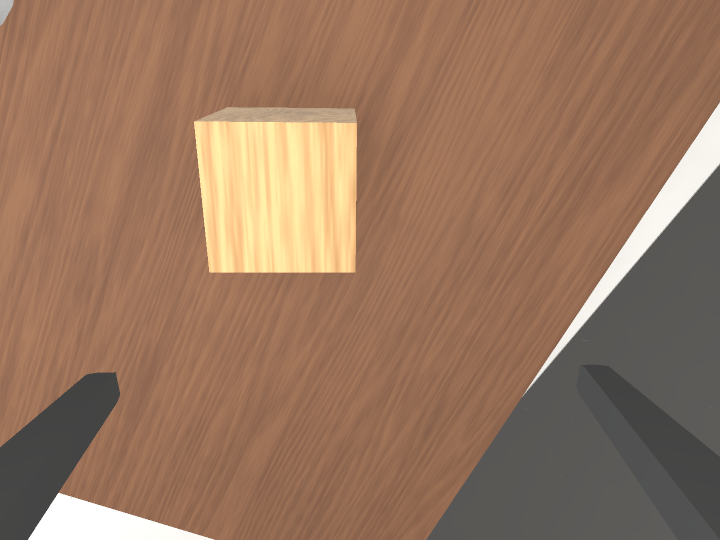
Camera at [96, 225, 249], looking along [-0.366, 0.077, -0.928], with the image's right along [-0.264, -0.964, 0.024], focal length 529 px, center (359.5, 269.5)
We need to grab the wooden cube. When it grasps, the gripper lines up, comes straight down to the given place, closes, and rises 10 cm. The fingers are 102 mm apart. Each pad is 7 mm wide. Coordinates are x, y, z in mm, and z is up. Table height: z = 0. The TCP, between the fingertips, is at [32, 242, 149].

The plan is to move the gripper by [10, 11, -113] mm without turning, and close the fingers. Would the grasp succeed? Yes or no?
Yes

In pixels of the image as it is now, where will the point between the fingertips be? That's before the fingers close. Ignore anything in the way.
[315, 212]

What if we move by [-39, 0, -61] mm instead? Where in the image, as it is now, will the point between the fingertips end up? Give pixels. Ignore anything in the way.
[378, 370]

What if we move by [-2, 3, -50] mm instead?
[341, 296]
